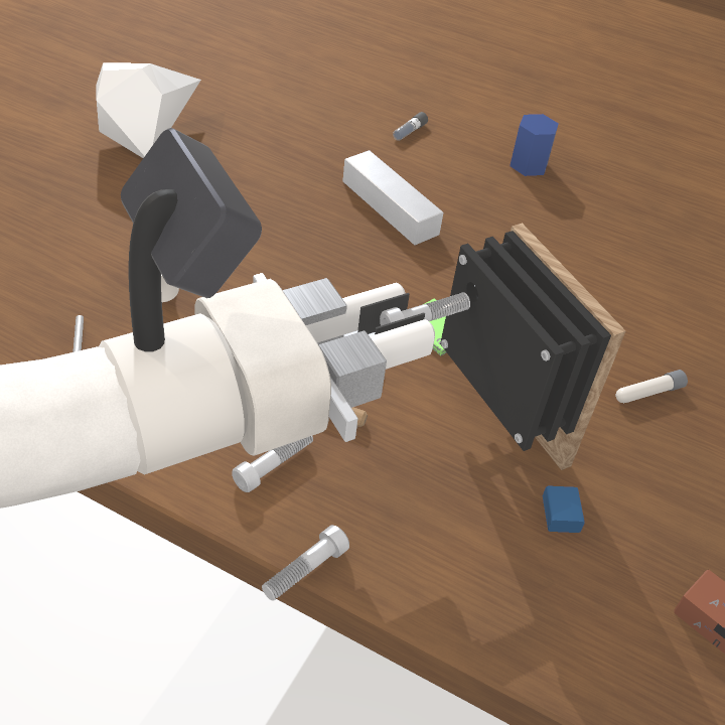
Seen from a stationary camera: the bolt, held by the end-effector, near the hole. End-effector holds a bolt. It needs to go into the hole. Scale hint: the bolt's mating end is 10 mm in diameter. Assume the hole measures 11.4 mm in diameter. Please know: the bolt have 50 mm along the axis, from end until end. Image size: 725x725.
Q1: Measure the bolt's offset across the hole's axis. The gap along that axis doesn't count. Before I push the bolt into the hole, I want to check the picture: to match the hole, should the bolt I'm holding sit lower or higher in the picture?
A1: higher

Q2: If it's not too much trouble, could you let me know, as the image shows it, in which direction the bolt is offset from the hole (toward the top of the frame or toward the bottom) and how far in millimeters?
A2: Toward the bottom of the frame, 3.5 mm

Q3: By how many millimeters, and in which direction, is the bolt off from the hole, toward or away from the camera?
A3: 4.7 mm away from the camera

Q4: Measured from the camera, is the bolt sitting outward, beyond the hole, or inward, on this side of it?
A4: Outward

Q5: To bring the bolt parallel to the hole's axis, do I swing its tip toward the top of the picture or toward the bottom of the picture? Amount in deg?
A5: 0 degrees

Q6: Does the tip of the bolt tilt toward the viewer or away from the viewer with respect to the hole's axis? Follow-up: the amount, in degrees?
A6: 0 degrees

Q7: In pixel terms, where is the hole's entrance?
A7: (472, 292)

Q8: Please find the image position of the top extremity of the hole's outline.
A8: (469, 282)

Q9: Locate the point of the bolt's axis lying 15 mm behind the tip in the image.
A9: (442, 308)

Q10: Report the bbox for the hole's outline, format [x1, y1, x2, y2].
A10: [466, 281, 478, 302]

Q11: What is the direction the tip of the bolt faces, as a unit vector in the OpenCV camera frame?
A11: [0.88, -0.28, 0.38]

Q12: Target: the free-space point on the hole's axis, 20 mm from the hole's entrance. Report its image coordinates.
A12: (440, 301)

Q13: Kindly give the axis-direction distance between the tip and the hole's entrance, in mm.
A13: 2.7

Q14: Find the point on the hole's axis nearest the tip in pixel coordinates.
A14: (468, 293)

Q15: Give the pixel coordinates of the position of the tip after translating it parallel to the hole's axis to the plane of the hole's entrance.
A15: (470, 299)
